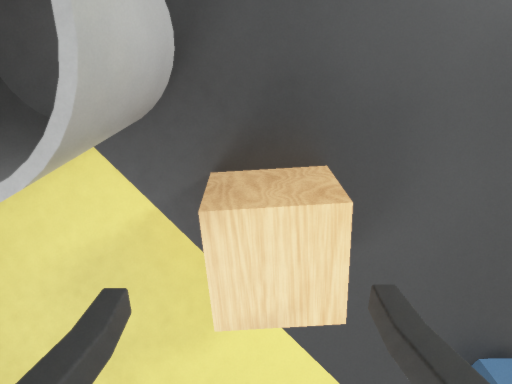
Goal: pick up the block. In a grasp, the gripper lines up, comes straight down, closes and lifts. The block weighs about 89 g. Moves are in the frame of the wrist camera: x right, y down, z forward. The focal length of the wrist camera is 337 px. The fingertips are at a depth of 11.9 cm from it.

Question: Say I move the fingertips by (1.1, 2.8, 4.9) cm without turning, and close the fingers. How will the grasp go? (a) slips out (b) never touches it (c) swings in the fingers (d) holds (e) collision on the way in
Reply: b
